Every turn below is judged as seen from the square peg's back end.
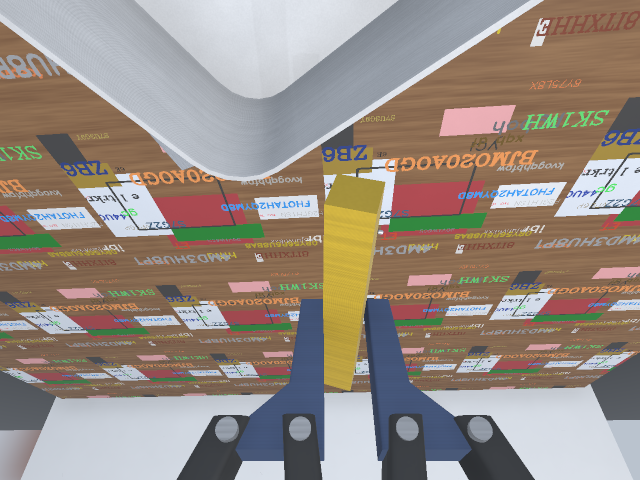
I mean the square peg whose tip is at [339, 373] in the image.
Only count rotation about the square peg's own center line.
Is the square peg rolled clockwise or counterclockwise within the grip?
clockwise
